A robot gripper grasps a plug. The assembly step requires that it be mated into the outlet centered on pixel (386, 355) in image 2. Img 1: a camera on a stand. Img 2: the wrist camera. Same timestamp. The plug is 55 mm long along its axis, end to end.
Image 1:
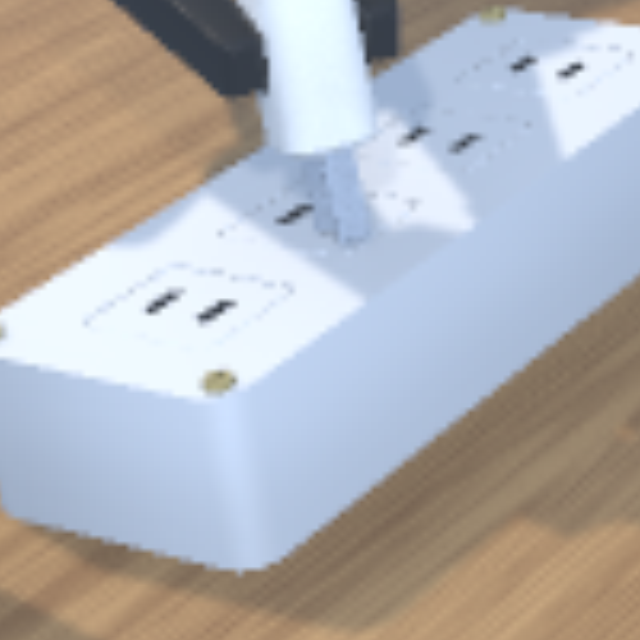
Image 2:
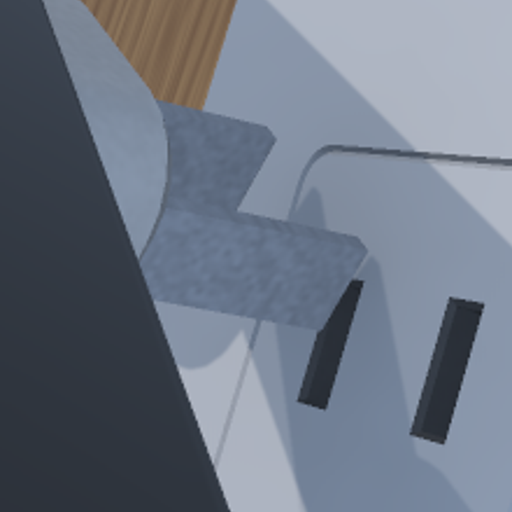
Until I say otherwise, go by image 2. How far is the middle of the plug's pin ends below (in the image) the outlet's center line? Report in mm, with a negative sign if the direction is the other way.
-5.6

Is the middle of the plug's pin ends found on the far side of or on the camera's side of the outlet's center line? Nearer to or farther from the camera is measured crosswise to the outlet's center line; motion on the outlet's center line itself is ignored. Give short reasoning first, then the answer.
Image 2: tip at (297, 226), outlet at (386, 355)
Image 1: tip at (343, 234), outlet at (320, 218)
Let g be the gap along the axis, d the offset away from image 2's camera, and s the offset downward in image 2
s ≈ -5.6 mm
In image 2 it looks 8.0 mm out along the axis: 0.83 g + 0.56 d + 0.01 s = 8.0
In image 1 it looks -3.9 mm out along the axis: 0.91 g - 0.31 d + 0.27 s = -3.9
Solving: g = 1.5 mm, d = 12.1 mm
Final answer: Far side

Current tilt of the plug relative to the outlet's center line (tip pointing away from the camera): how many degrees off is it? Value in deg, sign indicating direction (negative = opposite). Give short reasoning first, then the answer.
Tip at (297, 226)
10 mm back along its center line: (176, 200)
If it were straight, that would be at (169, 178)
The difference has a component of 11.1 px towards the camera
At about 7.25 px/mm, that's 11.1 / 7.25 = 1.5 mm
Its rear end leans asin(1.5 / 10) = 9° that way, so its tip points away from the camera
Final answer: +9

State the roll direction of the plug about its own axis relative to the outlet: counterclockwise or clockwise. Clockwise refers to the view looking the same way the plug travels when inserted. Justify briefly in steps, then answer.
Across its tip, its midline runs from (275, 265) to (320, 187)
Matched to the outlet, that would run from (288, 274) to (306, 178)
So it's rolled about 29° clockwise
Final answer: Clockwise

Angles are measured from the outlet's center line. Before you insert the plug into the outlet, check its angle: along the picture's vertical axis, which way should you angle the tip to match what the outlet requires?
Down

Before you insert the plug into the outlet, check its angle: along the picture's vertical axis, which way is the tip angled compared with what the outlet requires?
Up

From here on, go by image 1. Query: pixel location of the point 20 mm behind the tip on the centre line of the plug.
(323, 135)

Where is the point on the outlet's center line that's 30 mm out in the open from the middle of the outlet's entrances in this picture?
(293, 79)

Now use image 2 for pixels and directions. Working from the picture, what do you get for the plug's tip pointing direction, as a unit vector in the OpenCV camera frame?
[0.83, 0.22, 0.51]

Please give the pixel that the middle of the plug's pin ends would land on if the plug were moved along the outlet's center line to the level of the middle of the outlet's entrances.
(316, 233)

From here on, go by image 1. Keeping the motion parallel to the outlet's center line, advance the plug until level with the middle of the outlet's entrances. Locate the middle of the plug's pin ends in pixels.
(344, 241)

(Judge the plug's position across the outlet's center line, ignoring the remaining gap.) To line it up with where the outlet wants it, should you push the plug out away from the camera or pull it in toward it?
Push out

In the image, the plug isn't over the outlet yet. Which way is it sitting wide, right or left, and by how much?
Right, 3.7 mm

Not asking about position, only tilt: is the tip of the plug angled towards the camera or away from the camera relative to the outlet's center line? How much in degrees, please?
11 deg towards
